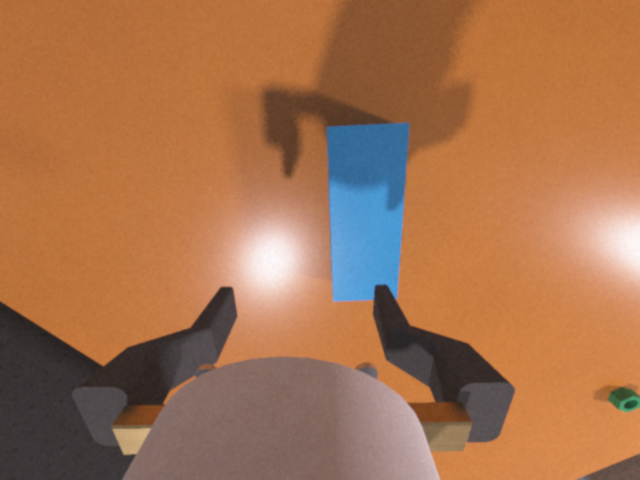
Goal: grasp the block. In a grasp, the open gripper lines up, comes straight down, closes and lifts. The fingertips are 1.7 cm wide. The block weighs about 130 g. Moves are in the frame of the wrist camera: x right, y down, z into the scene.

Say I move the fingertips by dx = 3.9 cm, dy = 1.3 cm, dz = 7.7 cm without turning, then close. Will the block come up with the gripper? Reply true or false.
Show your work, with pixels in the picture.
Open fingertips: (322, 295) and (406, 294)
Their height above the table: 2.0 cm
Way in: clear.
The fingers overlap it by 0.9 cm from their tips.
Width at the pads: 4.3 cm
Once gripped, the pads press on it head-on.
Weight: about 130 g
Center of mass: (363, 216), 5.4 cm horizontally from the middle of where it's gripped
The pads can hold that.
Answer: true
